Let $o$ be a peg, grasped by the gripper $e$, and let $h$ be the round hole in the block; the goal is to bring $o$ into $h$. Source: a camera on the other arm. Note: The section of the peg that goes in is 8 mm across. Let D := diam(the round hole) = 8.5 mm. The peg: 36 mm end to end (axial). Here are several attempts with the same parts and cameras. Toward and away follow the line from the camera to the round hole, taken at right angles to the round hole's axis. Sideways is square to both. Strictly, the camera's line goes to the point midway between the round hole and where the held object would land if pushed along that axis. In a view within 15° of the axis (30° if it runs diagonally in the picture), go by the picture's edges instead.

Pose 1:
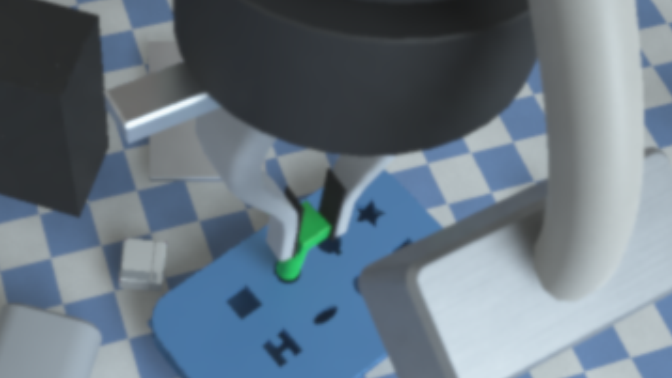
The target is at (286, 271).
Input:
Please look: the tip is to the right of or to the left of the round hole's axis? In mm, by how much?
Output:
0.0 mm

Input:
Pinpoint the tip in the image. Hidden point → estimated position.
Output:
(287, 270)

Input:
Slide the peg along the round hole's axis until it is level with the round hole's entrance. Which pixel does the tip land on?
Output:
(286, 271)

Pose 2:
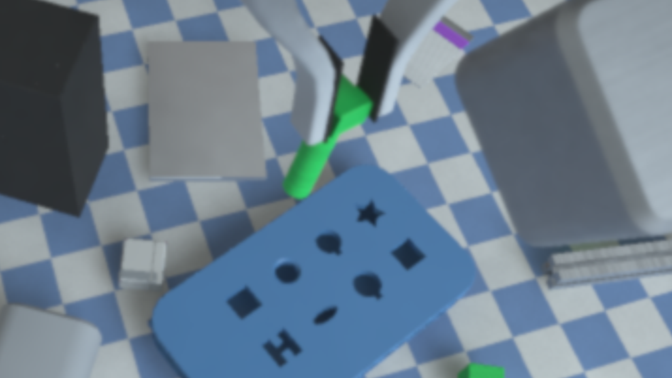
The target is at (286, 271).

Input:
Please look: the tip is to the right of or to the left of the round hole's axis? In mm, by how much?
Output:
5.9 mm left

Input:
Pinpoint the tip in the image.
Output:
(295, 188)

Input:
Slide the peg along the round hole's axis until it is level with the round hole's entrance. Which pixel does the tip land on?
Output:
(265, 283)

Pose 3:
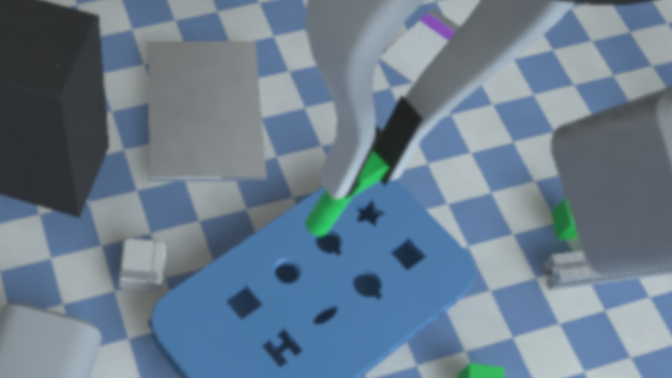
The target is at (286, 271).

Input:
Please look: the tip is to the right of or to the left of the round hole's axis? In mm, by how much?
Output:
3.6 mm right

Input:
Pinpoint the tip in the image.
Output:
(315, 226)

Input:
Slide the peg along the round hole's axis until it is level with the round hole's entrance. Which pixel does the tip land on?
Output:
(300, 265)
